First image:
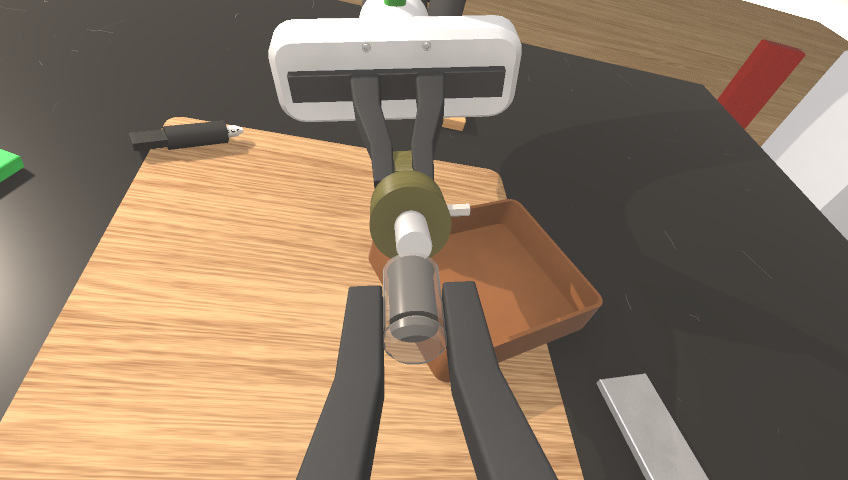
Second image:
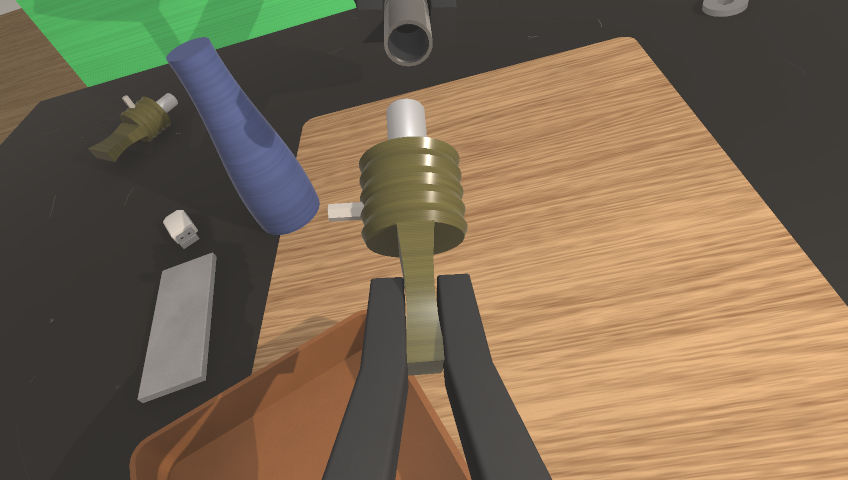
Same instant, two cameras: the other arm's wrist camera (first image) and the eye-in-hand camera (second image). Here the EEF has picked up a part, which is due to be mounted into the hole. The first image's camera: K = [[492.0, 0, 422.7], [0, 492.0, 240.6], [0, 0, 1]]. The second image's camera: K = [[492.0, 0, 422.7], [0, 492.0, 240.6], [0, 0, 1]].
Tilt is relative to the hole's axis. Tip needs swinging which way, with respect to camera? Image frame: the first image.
Away from the camera.

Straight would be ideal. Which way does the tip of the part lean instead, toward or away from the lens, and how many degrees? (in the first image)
Toward the lens, 19°

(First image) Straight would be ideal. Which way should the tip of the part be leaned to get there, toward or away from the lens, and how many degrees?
Away from the lens, 19°

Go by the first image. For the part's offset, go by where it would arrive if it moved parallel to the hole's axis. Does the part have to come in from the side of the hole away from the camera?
Yes

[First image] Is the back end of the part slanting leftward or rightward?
It slants leftward.

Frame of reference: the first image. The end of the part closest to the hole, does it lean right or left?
It leans right.

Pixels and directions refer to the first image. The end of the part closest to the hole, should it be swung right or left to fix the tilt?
It should be swung left.

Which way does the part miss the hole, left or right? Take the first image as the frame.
right
